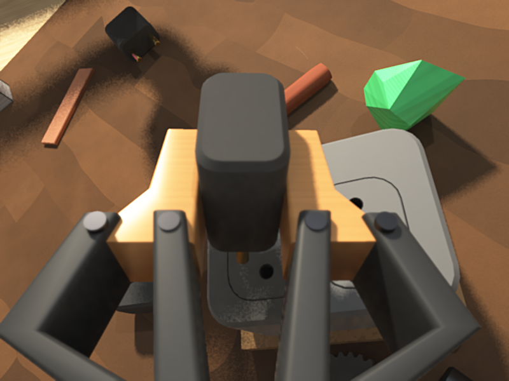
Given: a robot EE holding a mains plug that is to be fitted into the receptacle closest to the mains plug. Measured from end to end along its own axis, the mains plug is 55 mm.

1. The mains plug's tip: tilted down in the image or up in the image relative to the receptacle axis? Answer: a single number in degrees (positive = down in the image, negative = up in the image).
11
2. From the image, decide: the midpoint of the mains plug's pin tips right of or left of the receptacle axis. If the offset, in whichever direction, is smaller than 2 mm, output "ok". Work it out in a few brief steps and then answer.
Tip at [242, 233], receptacle at [264, 246]
Gap along the axis ≈ 12.5 mm
Pushed straight in, it lands at [255, 244]
Its miss has a component of 9.1 px left
Scale that way ≈ 2.53 px/mm
Offset = 9.1 / 2.53 = 3.6 mm
=> left
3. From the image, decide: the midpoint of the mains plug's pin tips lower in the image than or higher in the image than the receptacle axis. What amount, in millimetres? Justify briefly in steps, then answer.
Tip at [242, 233], receptacle at [264, 246]
Gap along the axis ≈ 12.5 mm
Pushed straight in, it lands at [255, 244]
Its miss has a component of 3.2 px up in the image
Scale that way ≈ 2.59 px/mm
Offset = 3.2 / 2.59 = 1.2 mm
=> 1.2 mm higher
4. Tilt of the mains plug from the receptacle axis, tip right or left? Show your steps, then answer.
Tip at [242, 233]
50 mm back along its center line: [242, 128]
If it were straight, that would be at [158, 169]
The difference has a component of 73.9 px right
At about 3.83 px/mm, that's 73.9 / 3.83 = 19.3 mm
Its tail end leans asin(19.3 / 50) = 23° that way, so its tip points left
=> left
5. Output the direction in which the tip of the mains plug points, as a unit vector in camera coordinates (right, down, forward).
[-0.03, 0.60, 0.80]
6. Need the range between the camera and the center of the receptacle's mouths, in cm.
13.9 cm
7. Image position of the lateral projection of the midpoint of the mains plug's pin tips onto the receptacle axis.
[252, 236]
